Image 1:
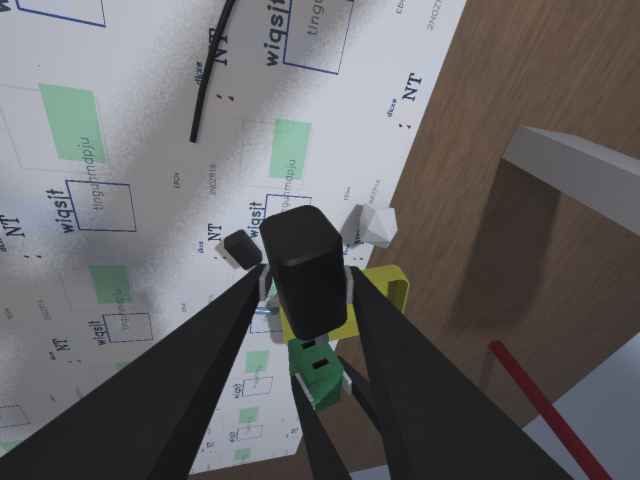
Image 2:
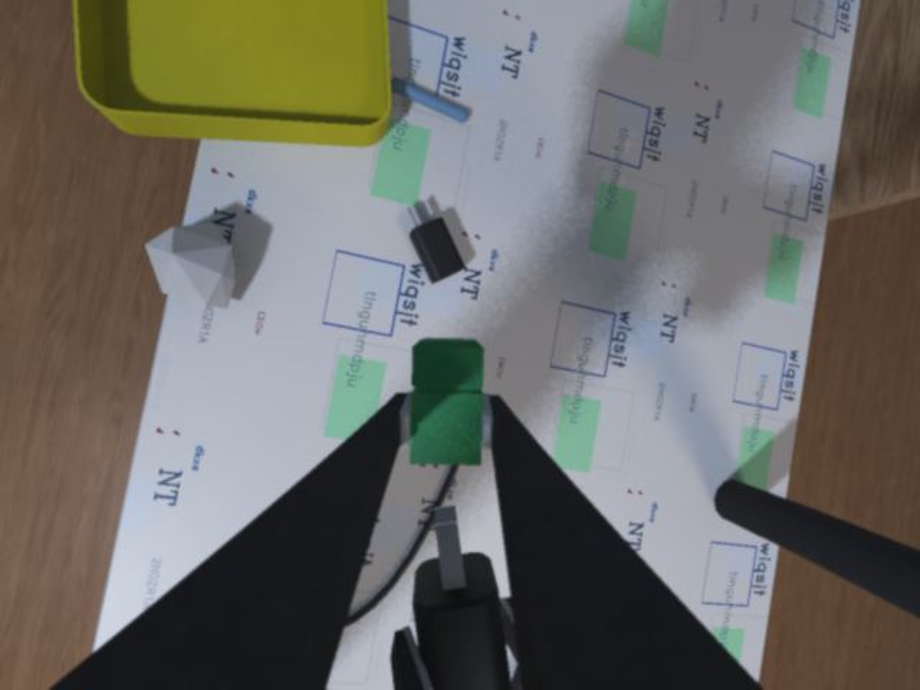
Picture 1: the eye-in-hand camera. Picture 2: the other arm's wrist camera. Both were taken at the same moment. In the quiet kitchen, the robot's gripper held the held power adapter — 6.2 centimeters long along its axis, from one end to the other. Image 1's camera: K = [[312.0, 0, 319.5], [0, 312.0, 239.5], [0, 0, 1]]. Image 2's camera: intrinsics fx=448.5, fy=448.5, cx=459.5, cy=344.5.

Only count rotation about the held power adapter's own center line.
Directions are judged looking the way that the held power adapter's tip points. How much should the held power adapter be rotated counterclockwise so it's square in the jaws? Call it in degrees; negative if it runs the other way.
-24
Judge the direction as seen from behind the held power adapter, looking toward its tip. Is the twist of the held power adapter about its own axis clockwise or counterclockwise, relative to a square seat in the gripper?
Counterclockwise
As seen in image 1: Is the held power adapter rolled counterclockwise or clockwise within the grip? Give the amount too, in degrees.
24 deg counterclockwise
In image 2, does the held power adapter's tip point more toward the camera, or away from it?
Toward
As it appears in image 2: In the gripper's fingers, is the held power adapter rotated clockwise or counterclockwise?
Clockwise
